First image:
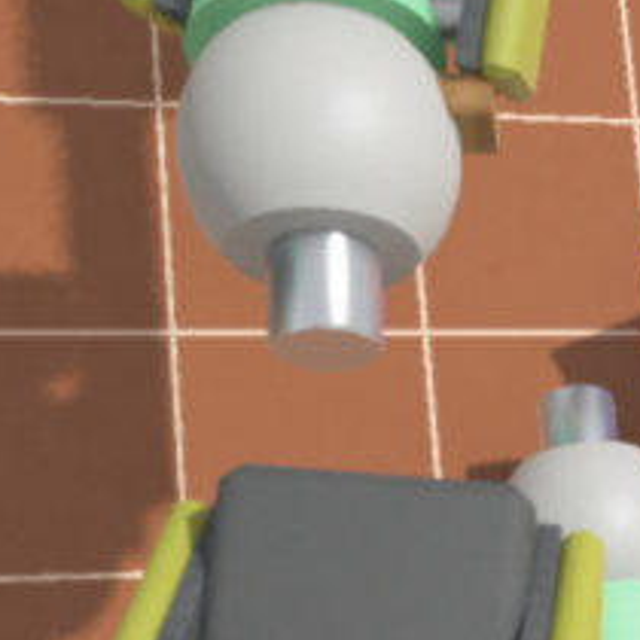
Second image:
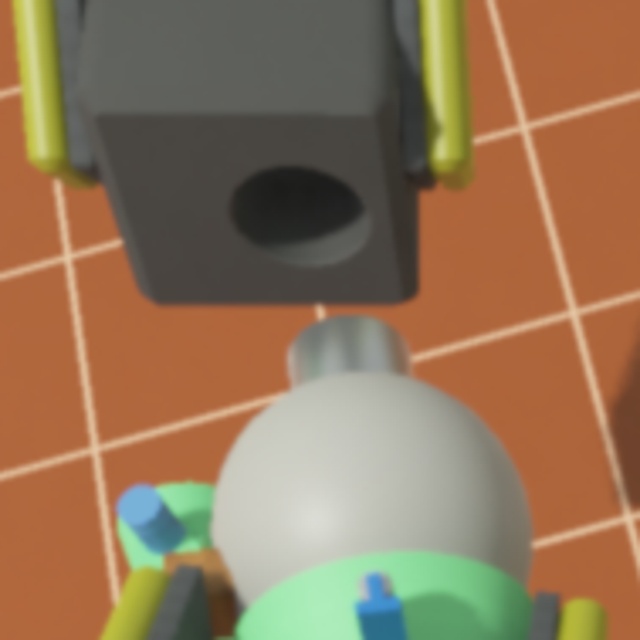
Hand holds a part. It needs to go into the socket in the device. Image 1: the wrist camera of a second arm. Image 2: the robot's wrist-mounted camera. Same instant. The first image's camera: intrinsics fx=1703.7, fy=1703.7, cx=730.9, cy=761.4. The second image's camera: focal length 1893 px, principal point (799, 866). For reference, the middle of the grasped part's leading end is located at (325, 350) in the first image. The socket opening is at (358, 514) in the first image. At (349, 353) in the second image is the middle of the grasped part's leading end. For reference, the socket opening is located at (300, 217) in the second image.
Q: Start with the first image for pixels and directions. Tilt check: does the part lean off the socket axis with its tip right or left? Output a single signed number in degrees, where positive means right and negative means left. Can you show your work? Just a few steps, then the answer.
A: Tip at (325, 350)
30 mm back along its center line: (318, 90)
If it were straight, that would be at (353, 91)
The difference has a component of 35.2 px left
At about 9.53 px/mm, that's 35.2 / 9.53 = 3.7 mm
Its back end leans asin(3.7 / 30) = 7° that way, so its tip points right
Final answer: 7
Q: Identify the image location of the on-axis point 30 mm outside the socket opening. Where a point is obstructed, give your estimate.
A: (385, 247)
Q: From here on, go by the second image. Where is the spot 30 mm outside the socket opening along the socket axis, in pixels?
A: (293, 453)
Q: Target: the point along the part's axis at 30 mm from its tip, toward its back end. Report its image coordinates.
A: (385, 604)
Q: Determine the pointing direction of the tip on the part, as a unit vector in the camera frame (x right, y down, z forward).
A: [-0.21, -0.90, 0.39]
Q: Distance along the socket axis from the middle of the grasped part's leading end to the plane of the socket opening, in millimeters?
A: 17.8 mm
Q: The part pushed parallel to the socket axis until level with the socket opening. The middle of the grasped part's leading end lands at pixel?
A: (351, 217)
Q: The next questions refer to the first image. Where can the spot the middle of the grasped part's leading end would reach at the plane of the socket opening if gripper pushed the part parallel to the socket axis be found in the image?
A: (308, 511)
